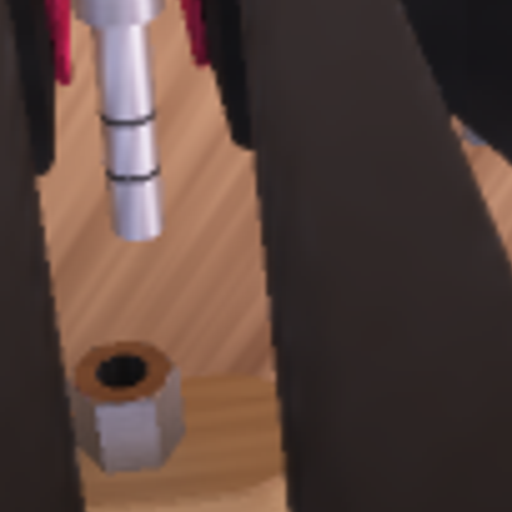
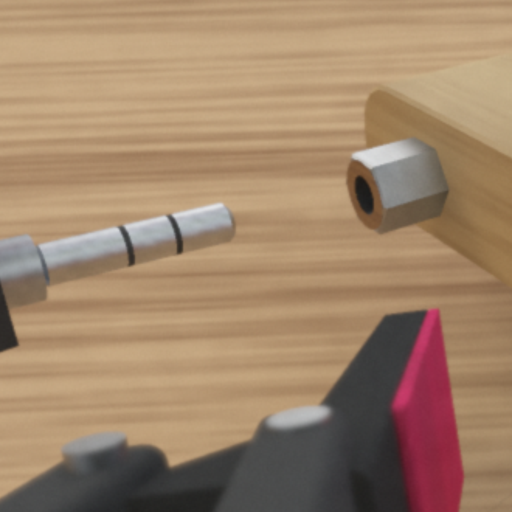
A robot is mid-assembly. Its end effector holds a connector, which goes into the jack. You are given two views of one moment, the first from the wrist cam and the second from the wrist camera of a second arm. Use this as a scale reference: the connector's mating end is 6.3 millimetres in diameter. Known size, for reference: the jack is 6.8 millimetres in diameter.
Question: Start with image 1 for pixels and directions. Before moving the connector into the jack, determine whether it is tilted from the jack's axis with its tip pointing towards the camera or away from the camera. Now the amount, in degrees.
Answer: away, 2°
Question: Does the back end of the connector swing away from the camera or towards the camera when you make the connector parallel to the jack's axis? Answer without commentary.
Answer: away
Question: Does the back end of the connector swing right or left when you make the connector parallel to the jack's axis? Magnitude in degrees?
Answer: left, 1°
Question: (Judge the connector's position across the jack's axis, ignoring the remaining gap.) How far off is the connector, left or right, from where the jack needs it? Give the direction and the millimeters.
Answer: 3.9 mm right
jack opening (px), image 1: (122, 371)
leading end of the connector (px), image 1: (138, 230)
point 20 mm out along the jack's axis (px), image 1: (106, 246)
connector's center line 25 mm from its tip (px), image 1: (122, 46)
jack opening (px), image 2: (364, 195)
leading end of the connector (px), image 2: (230, 221)
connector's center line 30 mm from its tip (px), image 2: (36, 267)
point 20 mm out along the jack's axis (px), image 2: (252, 227)
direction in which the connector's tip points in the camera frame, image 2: [0.82, -0.26, 0.51]
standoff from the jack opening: 22.0 mm
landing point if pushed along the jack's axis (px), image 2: (353, 186)
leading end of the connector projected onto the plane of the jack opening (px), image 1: (153, 369)
